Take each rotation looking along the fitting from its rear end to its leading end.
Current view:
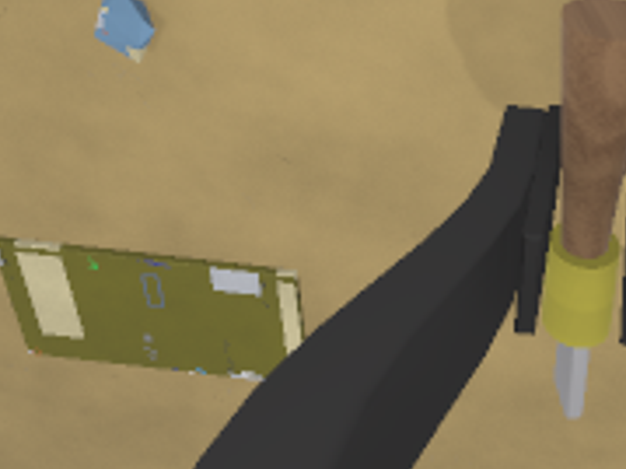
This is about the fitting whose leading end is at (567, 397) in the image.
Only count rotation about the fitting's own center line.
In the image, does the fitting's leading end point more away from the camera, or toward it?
Away
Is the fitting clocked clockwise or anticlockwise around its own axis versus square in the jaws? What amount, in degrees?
Anticlockwise, 17°
